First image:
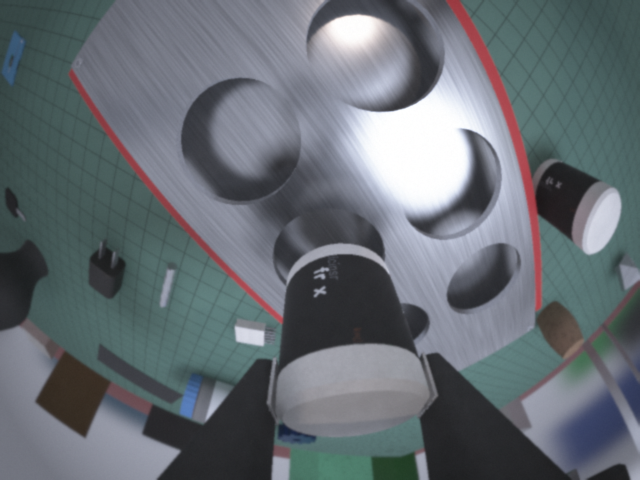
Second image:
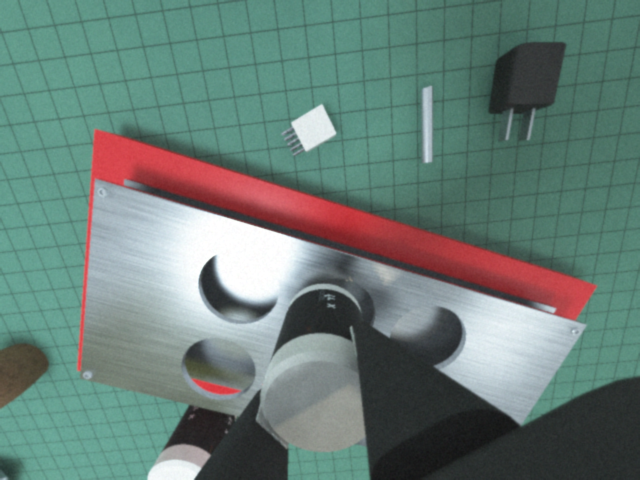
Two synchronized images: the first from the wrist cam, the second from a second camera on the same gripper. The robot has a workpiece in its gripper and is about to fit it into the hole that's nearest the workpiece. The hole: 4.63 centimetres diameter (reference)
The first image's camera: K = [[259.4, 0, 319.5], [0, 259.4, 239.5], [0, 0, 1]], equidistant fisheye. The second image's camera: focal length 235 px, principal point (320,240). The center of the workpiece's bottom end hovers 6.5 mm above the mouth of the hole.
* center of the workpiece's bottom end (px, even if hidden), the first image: (338,284)
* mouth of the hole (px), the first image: (329,261)
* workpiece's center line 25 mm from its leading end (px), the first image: (344,333)
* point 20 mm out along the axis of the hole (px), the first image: (330,294)
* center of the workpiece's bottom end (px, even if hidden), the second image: (324,316)
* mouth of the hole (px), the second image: (336,315)
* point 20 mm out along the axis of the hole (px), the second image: (338,336)
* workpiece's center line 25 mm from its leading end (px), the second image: (322,346)
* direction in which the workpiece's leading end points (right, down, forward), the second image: [0.04, -0.24, 0.97]
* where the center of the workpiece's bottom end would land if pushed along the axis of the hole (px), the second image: (324,310)
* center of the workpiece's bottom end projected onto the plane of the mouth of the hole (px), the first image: (337,274)
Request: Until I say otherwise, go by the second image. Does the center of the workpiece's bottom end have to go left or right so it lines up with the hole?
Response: right
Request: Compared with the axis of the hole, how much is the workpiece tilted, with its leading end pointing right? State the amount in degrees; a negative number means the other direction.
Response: 2
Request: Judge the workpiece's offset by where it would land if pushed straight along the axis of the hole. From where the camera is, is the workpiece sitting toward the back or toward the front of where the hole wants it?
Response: front
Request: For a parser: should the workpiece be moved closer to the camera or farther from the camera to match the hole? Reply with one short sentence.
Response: It should be moved farther from the camera.
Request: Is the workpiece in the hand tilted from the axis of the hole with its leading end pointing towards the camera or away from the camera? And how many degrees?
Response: 0 deg
